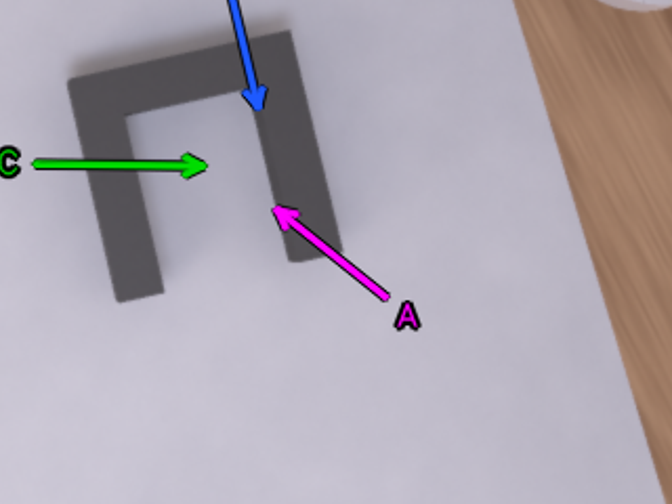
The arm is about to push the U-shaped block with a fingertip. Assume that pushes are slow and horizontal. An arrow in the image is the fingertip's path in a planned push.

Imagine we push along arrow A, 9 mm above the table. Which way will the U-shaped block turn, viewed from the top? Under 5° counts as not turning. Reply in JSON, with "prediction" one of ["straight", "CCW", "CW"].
{"prediction": "straight"}
